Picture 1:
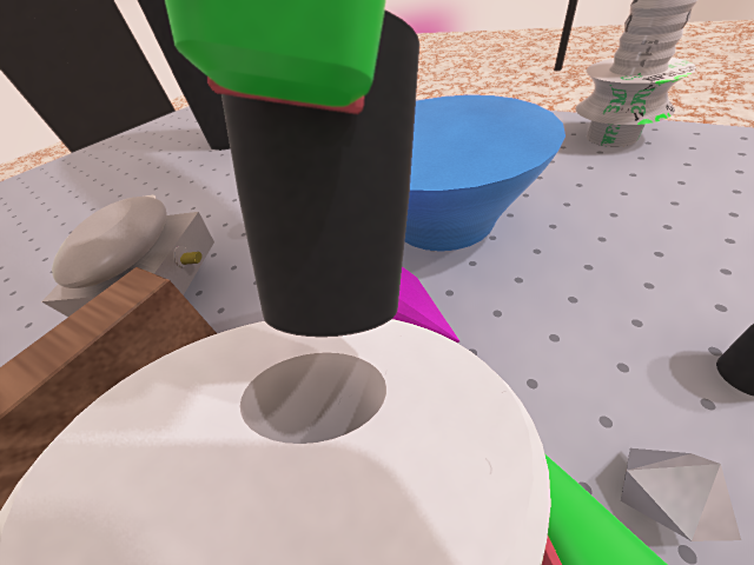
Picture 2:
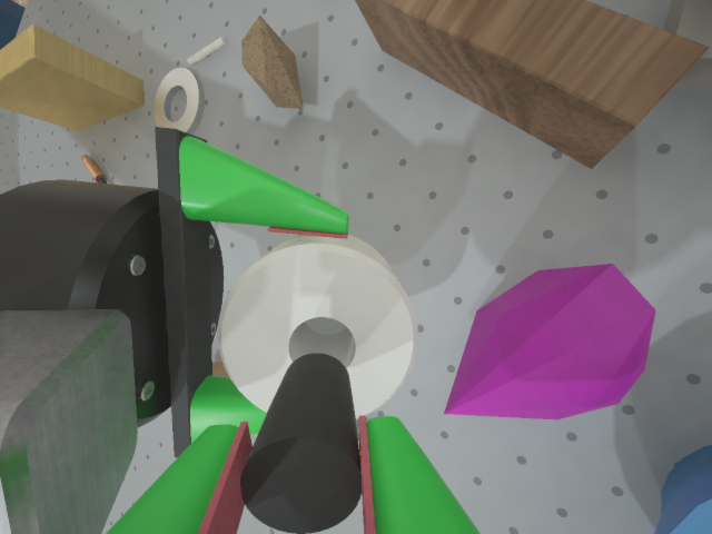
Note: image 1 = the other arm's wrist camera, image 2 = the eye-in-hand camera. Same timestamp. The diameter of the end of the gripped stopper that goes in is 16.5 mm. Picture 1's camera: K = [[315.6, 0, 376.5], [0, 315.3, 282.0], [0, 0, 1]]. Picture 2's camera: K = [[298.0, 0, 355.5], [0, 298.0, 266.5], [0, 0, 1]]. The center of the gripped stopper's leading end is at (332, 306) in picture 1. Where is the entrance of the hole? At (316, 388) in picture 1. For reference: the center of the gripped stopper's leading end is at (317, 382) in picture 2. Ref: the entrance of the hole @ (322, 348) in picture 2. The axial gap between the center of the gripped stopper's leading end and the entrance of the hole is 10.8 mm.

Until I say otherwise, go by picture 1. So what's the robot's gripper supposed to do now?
Move the gripped stopper 2 mm left and 1 mm to the far side. Then guide it straight in.
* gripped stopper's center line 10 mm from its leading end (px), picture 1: (328, 216)
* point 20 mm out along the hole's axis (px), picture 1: (304, 223)
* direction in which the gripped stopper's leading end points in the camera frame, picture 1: [0.00, 0.95, 0.30]
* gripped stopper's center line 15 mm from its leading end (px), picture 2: (309, 435)
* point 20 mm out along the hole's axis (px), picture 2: (314, 400)
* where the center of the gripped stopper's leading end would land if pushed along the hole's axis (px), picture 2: (320, 356)
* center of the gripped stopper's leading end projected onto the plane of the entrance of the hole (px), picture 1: (336, 389)
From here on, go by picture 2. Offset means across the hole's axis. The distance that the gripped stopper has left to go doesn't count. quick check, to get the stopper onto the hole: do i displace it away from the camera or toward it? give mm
toward the camera, 2 mm
